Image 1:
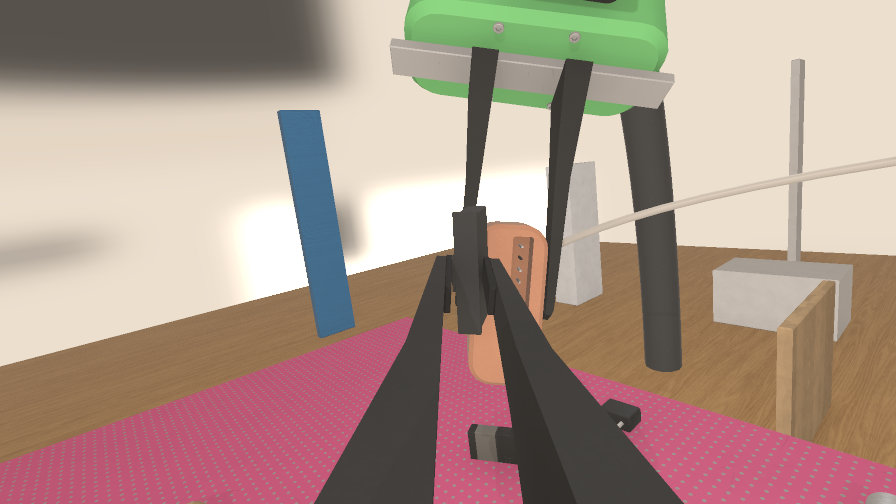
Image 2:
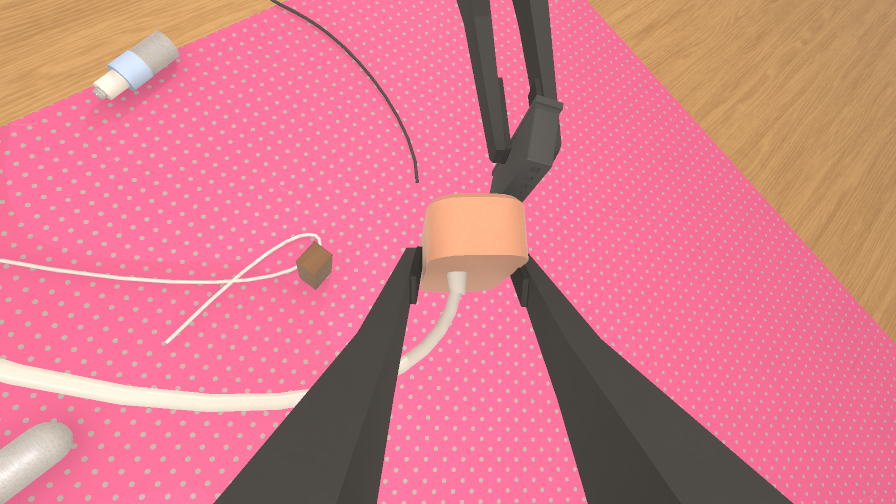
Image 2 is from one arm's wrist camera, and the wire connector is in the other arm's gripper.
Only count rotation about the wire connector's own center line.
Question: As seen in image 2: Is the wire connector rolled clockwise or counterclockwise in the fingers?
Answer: clockwise
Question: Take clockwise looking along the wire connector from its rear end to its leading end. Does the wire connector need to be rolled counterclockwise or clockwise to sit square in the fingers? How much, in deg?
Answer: 6° clockwise
